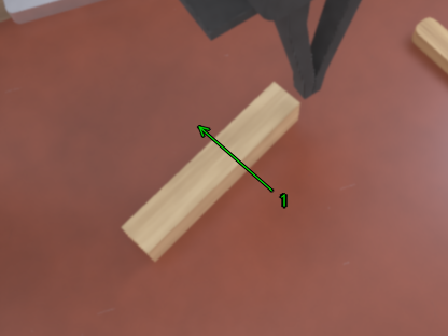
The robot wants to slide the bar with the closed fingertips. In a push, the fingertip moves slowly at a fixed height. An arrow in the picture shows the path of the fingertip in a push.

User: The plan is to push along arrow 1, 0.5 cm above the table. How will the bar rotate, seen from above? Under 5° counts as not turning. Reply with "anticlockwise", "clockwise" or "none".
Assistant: anticlockwise
